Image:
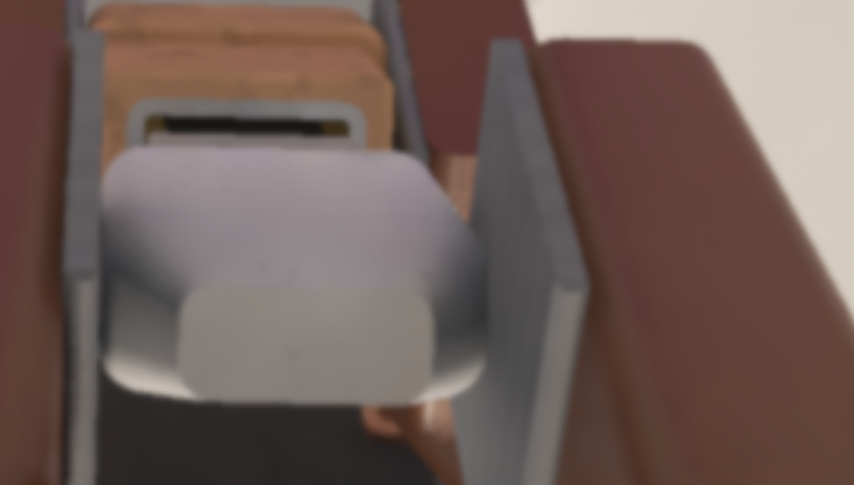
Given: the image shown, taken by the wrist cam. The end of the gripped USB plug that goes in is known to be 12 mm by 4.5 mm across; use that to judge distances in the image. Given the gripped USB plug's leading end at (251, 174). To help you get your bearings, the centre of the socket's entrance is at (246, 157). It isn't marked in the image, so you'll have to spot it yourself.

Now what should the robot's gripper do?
It's lined up and straight, so push it straight in.

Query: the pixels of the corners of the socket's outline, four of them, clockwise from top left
(144, 114), (350, 119), (348, 200), (142, 195)

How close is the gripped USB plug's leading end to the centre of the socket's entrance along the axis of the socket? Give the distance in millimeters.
Hard to tell from nearly end-on: roughly 0 to 11 mm. A look from the side would settle it.

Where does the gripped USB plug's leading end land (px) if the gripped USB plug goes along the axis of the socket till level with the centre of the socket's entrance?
(246, 157)

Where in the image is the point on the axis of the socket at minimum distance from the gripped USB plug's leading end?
(251, 173)
